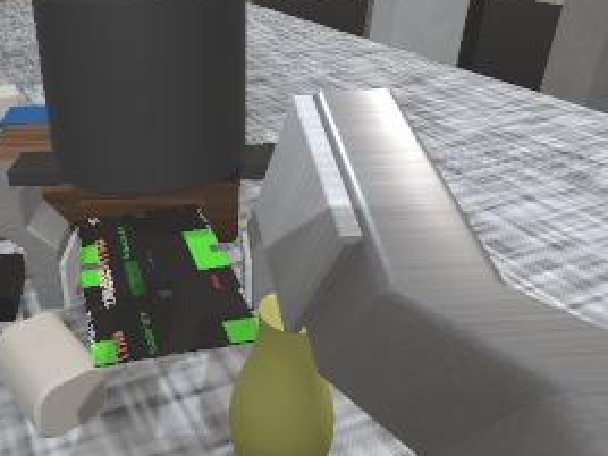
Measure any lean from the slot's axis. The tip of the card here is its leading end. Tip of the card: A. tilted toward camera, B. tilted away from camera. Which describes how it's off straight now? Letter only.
B
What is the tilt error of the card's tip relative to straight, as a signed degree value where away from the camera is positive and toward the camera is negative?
+2°
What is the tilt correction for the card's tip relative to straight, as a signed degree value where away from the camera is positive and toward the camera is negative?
-2°
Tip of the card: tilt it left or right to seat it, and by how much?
Right by 12°
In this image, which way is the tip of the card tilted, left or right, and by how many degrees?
Left, 12 degrees
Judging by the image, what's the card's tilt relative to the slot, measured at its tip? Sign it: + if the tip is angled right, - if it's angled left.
-12°
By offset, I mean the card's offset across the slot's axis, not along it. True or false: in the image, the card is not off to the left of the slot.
False
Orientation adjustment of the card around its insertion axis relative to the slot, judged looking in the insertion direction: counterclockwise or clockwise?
clockwise
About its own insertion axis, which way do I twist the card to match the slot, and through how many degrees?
Clockwise, through 2 degrees.
